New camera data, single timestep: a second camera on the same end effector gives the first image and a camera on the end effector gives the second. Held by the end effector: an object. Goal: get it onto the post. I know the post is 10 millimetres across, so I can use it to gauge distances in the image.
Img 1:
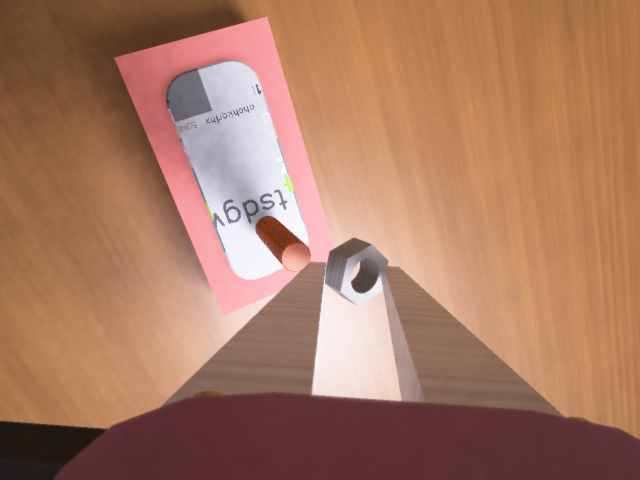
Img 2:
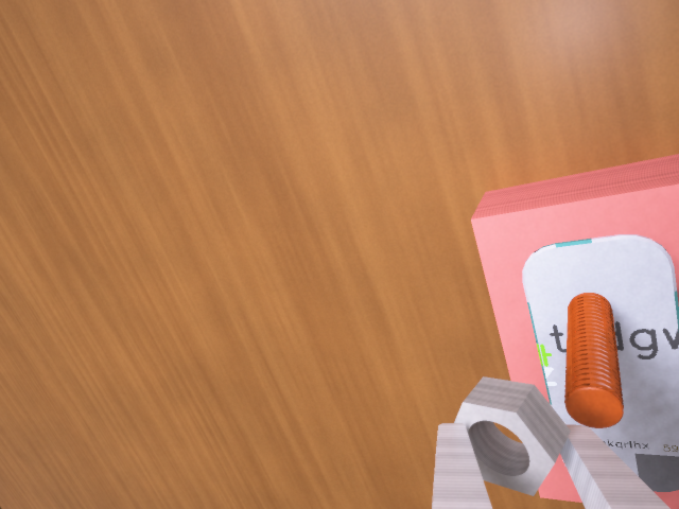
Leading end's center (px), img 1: (346, 267)
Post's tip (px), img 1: (296, 257)
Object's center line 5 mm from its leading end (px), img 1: (357, 272)
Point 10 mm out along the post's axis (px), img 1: (306, 267)
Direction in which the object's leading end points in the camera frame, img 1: [-0.58, -0.25, 0.78]
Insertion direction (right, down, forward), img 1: [-0.34, -0.27, 0.90]
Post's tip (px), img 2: (593, 409)
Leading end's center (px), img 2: (516, 418)
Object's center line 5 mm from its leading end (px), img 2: (505, 435)
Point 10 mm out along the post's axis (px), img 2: (595, 449)
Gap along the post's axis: 9.3 mm
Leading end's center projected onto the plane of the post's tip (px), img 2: (521, 385)
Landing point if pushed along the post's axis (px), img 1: (335, 257)
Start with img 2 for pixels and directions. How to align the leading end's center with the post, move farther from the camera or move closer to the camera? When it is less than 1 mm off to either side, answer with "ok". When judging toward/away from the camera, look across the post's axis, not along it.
Farther
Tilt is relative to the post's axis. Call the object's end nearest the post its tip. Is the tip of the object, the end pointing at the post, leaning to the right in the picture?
Yes
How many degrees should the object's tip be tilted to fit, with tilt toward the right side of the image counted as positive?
-15°
